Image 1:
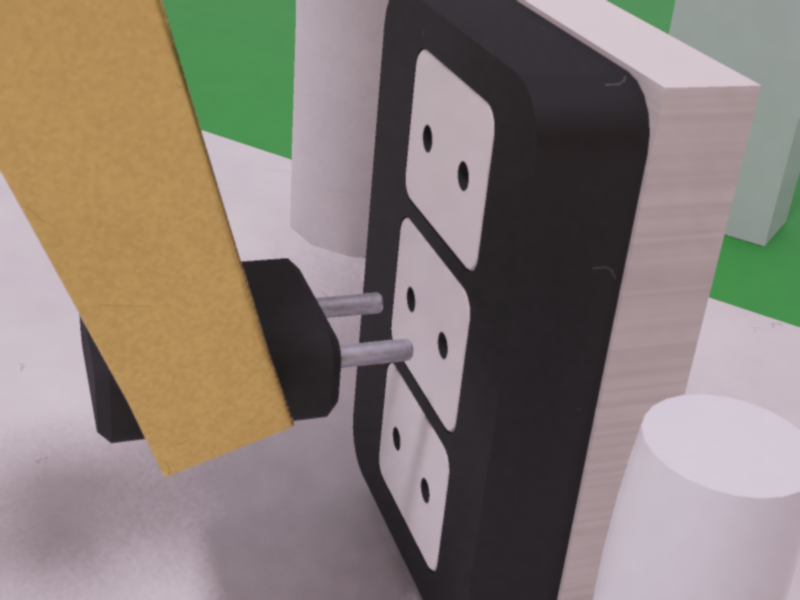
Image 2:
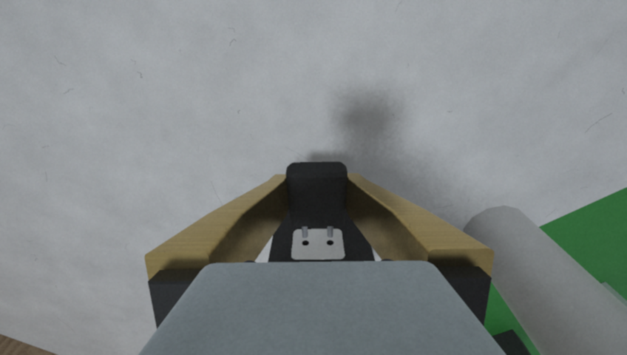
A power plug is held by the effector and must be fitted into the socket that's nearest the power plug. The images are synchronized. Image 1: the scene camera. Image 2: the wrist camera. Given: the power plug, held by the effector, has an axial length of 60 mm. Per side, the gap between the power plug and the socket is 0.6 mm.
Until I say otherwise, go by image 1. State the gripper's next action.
It's lined up and straight, so push it straight in.
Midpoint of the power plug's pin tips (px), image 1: (395, 325)
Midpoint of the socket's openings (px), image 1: (426, 321)
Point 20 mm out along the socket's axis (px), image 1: (331, 330)
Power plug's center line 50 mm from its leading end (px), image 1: (142, 349)
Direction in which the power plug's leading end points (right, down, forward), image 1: [0.94, -0.08, 0.32]
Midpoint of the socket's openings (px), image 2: (317, 242)
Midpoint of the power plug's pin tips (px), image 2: (317, 236)
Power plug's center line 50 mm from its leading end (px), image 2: (316, 180)
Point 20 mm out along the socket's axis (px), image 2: (317, 223)
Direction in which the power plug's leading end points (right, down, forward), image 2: [0.02, 0.85, 0.52]
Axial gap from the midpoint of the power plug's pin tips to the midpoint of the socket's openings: 0.7 cm
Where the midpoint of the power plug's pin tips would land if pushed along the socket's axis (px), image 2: (317, 242)
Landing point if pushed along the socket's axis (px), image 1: (426, 322)
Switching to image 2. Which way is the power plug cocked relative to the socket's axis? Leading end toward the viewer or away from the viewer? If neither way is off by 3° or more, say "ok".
ok
